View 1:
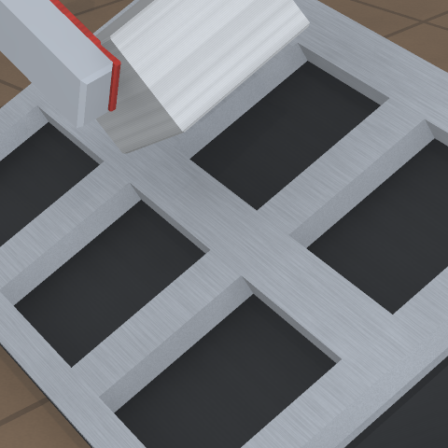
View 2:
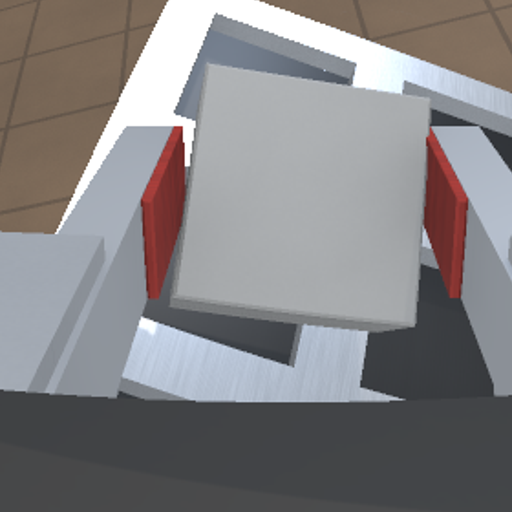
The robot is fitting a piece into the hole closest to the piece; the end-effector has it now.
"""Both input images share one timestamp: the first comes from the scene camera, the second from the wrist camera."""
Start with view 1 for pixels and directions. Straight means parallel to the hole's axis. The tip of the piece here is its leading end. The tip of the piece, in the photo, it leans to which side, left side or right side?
right

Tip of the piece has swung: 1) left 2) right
2

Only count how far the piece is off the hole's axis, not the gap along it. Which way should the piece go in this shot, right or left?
It should go right.

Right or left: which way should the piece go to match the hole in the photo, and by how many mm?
Right, 9.5 mm

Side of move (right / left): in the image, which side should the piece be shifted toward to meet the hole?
Right

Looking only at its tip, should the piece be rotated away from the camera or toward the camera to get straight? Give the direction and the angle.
Away from the camera, 27°

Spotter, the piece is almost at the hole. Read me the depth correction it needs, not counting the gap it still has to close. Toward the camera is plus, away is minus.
-2.6 mm

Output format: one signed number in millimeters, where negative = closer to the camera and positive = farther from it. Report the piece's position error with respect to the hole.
-2.6
